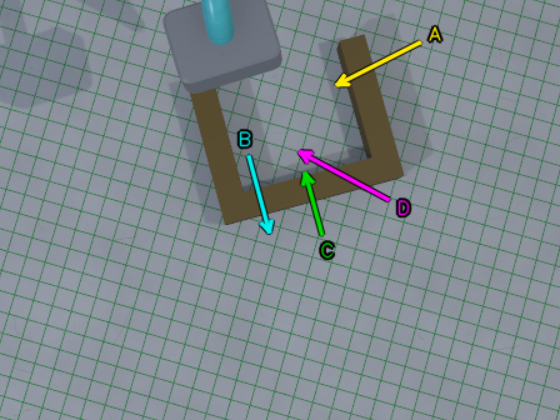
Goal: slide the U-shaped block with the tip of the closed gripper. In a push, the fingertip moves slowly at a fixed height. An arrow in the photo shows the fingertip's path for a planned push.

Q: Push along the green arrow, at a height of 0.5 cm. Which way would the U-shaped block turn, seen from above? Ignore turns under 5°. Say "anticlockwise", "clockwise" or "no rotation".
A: no rotation
